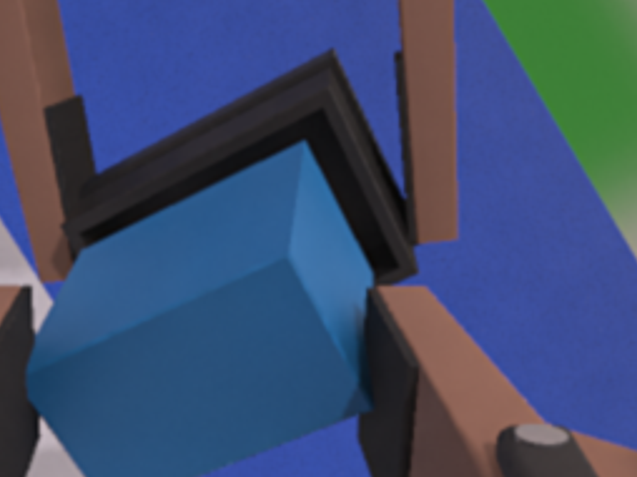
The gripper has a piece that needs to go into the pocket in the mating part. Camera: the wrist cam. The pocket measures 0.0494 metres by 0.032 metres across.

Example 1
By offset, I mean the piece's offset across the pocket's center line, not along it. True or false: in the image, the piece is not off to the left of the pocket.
False
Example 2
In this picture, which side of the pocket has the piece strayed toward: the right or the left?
It has strayed toward the left.
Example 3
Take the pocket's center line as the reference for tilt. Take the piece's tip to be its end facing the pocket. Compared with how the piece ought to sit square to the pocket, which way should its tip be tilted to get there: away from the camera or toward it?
Away from the camera
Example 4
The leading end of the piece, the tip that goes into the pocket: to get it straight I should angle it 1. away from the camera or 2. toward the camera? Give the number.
1
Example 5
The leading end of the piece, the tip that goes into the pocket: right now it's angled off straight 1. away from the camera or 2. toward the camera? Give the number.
2
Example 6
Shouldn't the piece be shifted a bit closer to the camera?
No
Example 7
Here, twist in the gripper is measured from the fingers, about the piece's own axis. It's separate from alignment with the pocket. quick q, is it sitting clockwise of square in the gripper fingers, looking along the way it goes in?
no
